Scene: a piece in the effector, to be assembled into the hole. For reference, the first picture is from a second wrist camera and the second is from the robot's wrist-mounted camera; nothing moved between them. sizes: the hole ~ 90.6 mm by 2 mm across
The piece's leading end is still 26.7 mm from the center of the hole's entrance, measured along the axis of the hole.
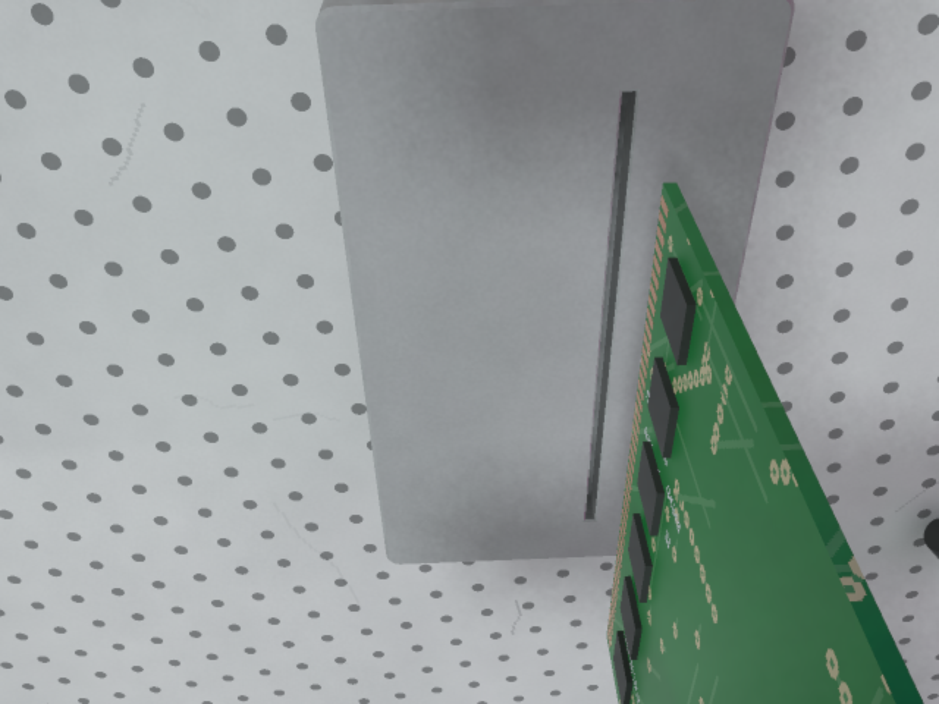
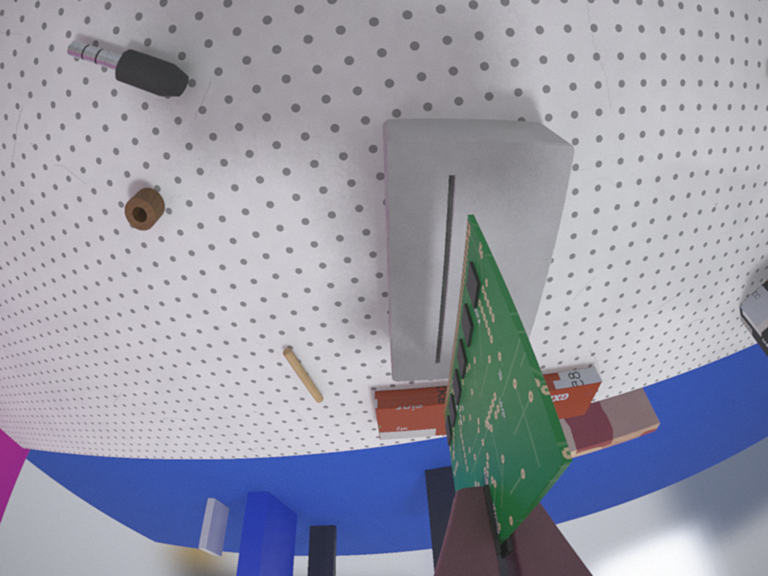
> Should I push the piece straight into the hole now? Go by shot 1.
Yes. It's lined up and straight, so guide it straight in.
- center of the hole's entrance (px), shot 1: (606, 346)
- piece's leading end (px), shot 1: (633, 457)
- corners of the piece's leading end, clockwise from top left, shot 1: (660, 199), (673, 198), (616, 627), (607, 627)
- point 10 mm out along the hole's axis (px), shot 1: (615, 384)
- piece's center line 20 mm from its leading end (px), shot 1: (661, 567)
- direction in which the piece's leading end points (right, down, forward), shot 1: [-0.03, -0.62, 0.79]
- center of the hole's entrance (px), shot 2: (444, 286)
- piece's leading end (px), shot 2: (456, 335)
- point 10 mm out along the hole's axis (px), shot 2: (448, 303)
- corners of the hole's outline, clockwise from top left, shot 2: (448, 180), (454, 180), (439, 360), (435, 360)
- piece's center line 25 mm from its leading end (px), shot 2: (470, 396)
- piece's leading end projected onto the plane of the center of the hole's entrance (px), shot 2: (444, 286)
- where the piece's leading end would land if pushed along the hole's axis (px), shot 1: (605, 347)
